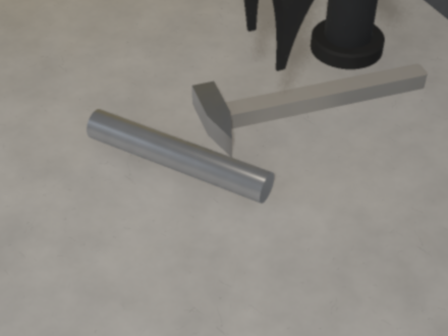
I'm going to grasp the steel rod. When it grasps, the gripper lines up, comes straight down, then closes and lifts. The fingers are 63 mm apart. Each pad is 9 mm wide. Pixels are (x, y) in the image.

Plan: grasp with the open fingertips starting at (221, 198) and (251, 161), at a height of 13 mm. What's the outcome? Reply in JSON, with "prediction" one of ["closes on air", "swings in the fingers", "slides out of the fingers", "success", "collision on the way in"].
{"prediction": "swings in the fingers"}
